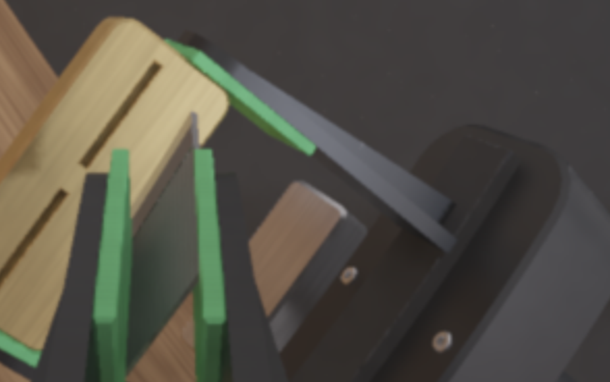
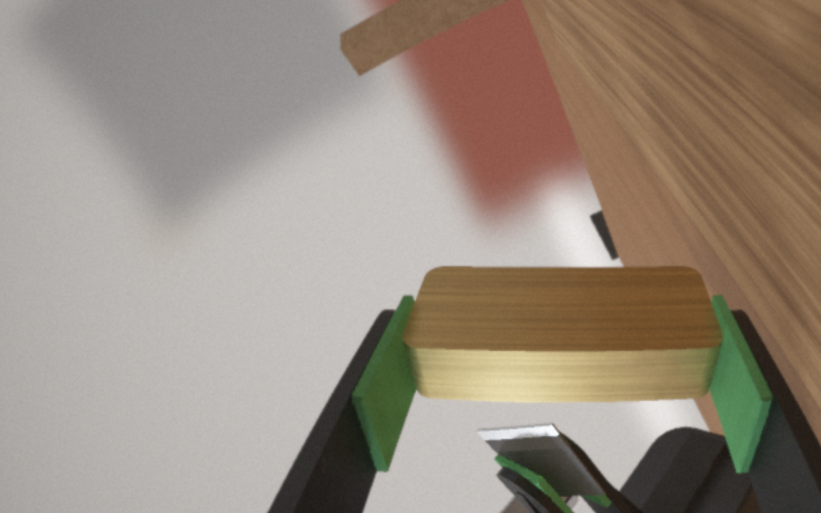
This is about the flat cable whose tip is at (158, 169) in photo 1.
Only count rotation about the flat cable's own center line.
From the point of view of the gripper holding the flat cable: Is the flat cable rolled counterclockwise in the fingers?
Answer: No
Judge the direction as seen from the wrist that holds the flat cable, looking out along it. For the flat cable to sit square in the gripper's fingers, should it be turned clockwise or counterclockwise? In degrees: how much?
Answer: 28° counterclockwise
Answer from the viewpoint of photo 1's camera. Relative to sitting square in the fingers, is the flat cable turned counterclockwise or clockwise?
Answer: Clockwise
